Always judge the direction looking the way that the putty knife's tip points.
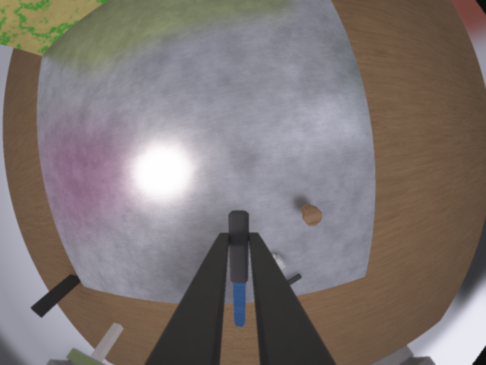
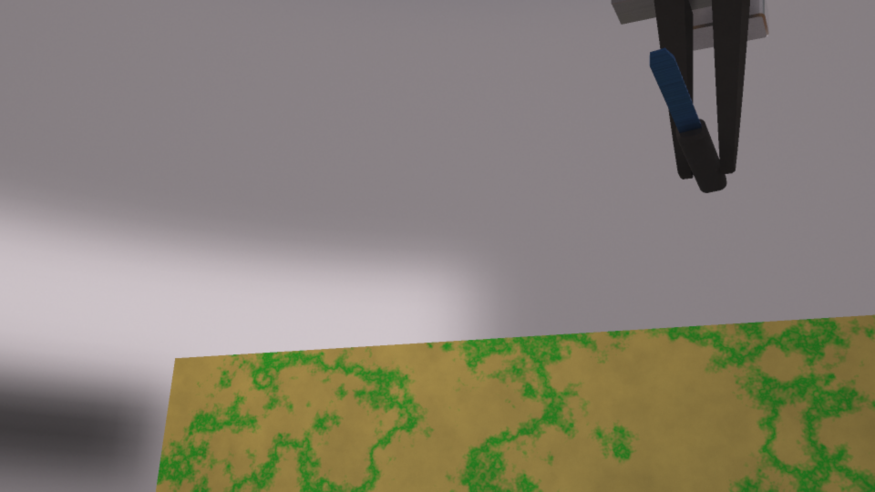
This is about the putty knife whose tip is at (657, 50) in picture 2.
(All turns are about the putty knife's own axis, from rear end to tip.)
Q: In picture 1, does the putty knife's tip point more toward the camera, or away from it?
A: Away

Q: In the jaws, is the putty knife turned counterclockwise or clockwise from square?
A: Clockwise

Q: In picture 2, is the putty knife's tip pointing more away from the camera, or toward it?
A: Toward

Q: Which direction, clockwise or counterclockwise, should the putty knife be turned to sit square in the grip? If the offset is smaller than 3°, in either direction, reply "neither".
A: Counterclockwise
